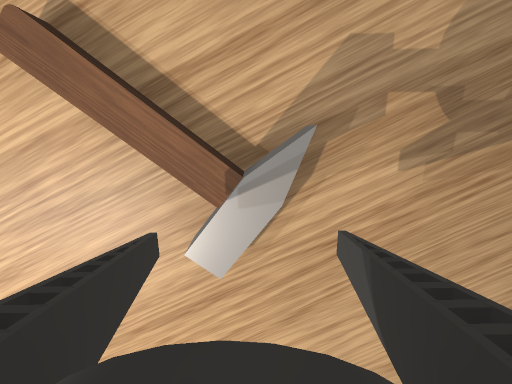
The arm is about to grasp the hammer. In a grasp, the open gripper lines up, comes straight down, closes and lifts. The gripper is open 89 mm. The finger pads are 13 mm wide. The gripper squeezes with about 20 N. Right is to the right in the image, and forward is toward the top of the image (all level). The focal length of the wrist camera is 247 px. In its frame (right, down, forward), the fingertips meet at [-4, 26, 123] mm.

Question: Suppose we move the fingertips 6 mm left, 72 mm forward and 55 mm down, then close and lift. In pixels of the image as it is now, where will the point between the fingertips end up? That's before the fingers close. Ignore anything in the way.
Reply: [239, 102]

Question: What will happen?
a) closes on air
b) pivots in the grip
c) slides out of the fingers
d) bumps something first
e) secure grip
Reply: d
